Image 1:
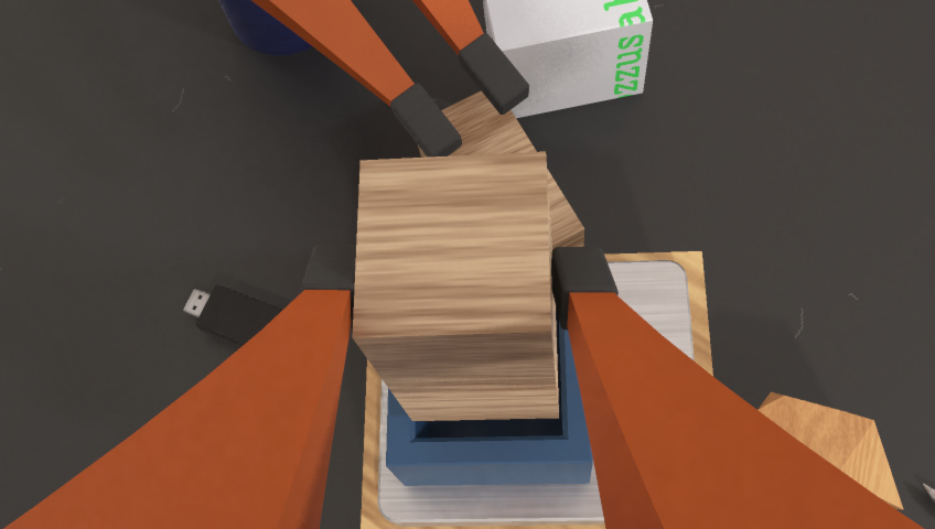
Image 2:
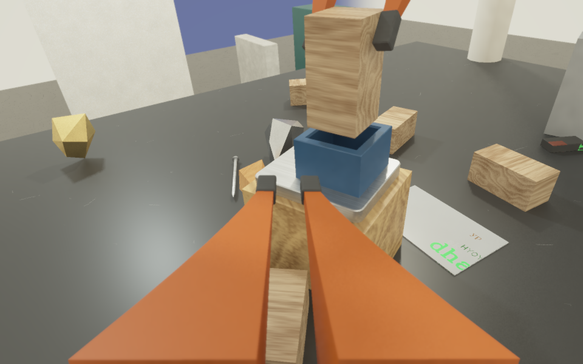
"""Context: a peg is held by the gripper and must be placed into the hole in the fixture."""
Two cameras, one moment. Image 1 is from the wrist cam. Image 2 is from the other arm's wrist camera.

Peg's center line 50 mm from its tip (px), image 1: [454, 251]
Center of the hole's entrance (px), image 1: [487, 363]
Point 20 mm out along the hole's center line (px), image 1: [479, 333]
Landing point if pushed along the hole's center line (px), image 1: [487, 357]
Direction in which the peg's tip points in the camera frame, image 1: [0.10, 0.36, 0.93]
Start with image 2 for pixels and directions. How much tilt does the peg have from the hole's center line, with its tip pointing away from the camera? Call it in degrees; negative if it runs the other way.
0
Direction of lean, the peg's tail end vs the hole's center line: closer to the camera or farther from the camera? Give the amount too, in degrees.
0°
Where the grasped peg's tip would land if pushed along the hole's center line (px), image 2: [342, 133]
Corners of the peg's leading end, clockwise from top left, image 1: [415, 283], [554, 279], [559, 417], [412, 421]
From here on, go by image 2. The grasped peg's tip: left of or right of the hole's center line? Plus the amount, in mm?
Left, 1 mm
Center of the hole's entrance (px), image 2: [343, 132]
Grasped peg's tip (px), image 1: [484, 348]
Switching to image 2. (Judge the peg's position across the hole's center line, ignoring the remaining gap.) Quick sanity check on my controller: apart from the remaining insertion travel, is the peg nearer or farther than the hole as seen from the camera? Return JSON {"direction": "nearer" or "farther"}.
{"direction": "nearer"}
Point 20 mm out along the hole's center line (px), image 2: [344, 96]
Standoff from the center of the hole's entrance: 6 mm
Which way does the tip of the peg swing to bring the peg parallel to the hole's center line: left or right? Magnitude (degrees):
Right, 1°
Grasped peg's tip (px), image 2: [342, 122]
